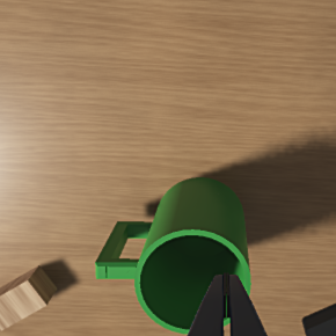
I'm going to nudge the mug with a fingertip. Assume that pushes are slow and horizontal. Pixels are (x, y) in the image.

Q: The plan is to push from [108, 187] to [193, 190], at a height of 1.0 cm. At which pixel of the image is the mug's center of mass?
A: [188, 242]

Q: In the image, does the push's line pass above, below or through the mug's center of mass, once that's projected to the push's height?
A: Above it

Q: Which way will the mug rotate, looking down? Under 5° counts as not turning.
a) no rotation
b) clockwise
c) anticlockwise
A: b
